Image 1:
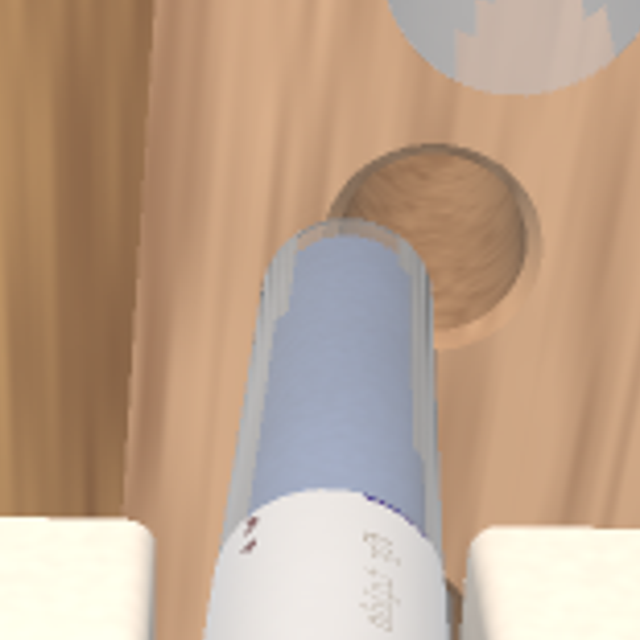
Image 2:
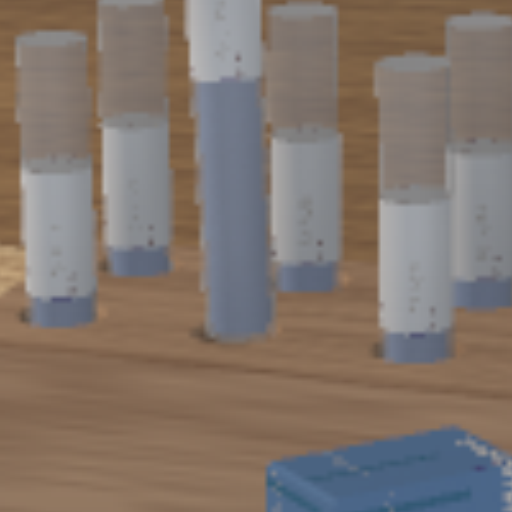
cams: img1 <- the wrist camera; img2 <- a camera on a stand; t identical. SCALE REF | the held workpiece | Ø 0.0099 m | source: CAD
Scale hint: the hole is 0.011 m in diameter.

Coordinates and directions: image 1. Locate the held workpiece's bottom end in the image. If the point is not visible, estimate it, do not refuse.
(346, 294)

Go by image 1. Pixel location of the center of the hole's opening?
(431, 250)

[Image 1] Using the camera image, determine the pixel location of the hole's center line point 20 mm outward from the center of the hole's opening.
(427, 399)

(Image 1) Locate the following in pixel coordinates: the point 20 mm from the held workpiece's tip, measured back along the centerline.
(338, 436)

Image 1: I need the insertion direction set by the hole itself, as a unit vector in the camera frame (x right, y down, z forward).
[0.09, -0.53, 0.85]

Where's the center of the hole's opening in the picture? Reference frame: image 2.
(236, 331)

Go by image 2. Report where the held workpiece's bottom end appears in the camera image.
(241, 333)

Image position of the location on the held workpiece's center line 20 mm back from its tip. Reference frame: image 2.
(233, 192)

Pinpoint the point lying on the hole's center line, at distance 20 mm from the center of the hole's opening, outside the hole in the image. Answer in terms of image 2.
(232, 192)

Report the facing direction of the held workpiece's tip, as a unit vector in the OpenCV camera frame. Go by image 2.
[0.06, 0.95, 0.31]

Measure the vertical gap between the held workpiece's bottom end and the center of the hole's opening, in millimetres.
1.3 mm

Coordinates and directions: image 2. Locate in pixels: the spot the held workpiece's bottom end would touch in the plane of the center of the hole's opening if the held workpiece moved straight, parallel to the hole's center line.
(242, 342)

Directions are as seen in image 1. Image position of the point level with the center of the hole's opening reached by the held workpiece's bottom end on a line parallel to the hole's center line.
(347, 286)

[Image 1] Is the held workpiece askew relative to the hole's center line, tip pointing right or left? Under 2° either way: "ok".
ok

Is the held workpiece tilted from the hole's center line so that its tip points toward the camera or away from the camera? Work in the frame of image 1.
Away

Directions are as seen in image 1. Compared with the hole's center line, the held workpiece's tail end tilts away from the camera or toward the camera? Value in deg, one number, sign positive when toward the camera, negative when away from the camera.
2

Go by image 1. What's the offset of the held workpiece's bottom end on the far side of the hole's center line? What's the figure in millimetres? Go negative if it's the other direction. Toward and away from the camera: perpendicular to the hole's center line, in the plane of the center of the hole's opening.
2.6

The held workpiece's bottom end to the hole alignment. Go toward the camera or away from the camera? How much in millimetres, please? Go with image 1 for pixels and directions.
Toward, 2.6 mm

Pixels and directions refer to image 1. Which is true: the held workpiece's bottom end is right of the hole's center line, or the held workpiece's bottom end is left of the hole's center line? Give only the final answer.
Left
